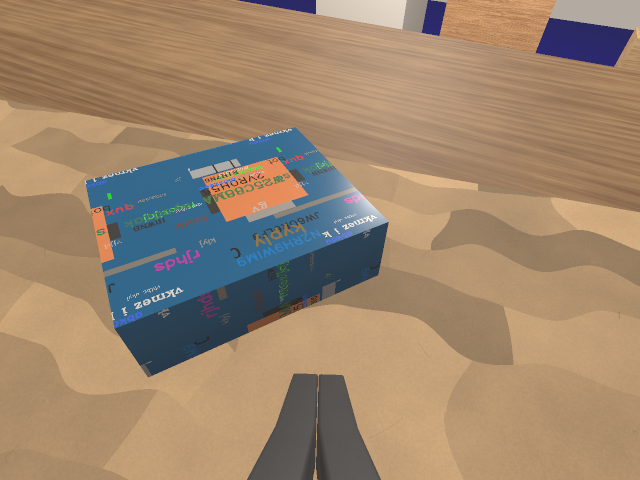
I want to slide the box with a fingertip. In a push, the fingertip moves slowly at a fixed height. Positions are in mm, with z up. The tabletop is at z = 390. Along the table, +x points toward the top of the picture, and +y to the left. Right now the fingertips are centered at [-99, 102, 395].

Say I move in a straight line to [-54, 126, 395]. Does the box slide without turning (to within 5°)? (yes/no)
yes

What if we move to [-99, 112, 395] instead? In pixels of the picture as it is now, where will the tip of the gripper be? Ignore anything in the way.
[285, 392]
